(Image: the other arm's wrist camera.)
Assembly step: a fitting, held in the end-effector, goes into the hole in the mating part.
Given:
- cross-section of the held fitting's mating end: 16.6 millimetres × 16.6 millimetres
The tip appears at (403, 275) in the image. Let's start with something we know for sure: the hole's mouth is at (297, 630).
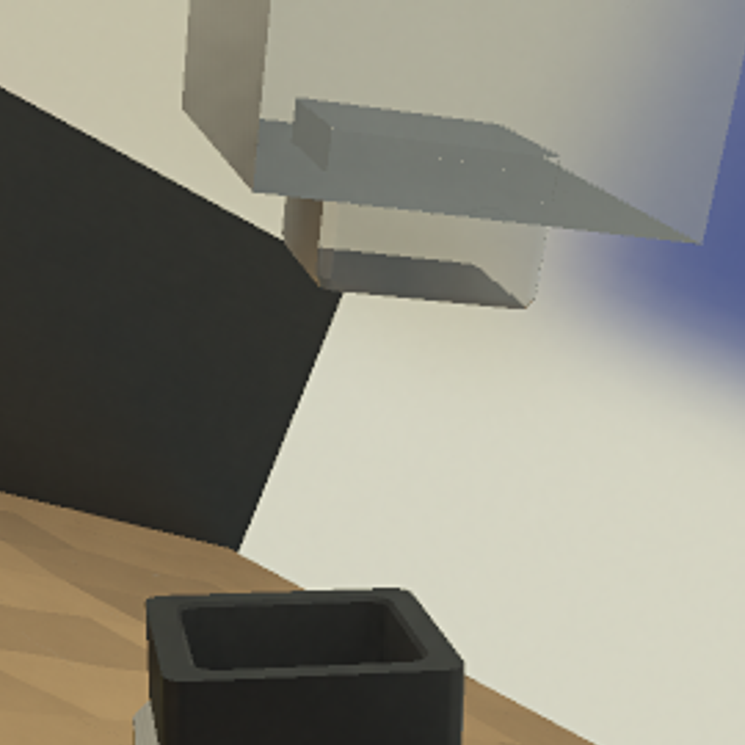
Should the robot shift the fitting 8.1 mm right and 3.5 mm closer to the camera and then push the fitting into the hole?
Not yet. That move goes the wrong way. Tilt the fitting's back end 6.8° left and 5.6° farther from the camera, pivoting on its tip. Roll it 2.3° clockwise, as seen from its back end. Move the fitting 8.1 mm left and 3.5 mm closer to the camera. Then guide it straight in.

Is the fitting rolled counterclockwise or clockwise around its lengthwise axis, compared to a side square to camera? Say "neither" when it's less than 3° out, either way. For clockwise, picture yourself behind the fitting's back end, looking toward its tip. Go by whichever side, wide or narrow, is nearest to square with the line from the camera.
counterclockwise
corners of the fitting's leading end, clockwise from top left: (283, 243), (474, 263), (531, 310), (321, 289)
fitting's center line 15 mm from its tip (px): (433, 61)
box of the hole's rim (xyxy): [177, 596, 428, 669]
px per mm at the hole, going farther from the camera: 3.7
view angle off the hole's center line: 73.0°
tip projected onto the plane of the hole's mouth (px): (396, 619)
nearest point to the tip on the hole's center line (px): (295, 278)
